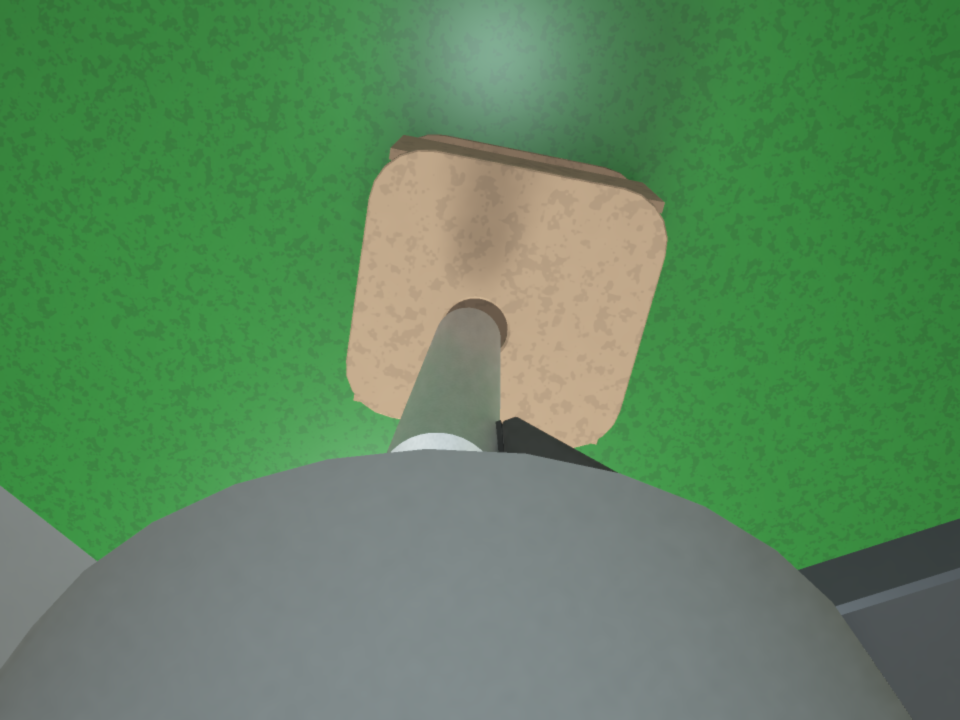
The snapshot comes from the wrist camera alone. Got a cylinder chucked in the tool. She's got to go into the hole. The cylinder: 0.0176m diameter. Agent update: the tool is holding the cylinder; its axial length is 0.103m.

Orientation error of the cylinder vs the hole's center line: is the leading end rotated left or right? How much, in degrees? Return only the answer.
1° right
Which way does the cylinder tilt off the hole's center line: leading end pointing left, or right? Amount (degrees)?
1° right
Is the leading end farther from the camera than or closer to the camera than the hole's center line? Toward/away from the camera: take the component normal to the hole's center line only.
closer
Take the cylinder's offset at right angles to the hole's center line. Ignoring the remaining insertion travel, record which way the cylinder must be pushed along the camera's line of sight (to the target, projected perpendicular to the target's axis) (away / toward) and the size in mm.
Away, 1.9 mm
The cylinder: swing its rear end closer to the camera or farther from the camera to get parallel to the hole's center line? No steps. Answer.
farther
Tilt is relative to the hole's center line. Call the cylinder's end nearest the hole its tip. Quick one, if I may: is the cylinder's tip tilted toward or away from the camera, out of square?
Away
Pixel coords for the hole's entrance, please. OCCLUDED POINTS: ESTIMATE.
[475, 330]
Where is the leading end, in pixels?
[468, 338]
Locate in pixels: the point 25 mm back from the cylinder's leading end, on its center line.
[463, 361]
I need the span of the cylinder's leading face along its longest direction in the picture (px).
50
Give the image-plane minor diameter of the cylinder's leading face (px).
49
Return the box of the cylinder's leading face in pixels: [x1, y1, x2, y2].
[442, 313, 493, 363]
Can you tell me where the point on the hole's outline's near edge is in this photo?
[477, 299]
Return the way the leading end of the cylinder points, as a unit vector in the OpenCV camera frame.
[0.03, -0.24, 0.97]
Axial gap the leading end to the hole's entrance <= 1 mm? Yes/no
no
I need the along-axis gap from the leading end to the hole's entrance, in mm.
12.1
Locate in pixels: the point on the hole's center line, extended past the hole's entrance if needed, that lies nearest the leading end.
[474, 345]
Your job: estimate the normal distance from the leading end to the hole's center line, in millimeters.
2.6
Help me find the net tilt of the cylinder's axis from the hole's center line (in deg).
8
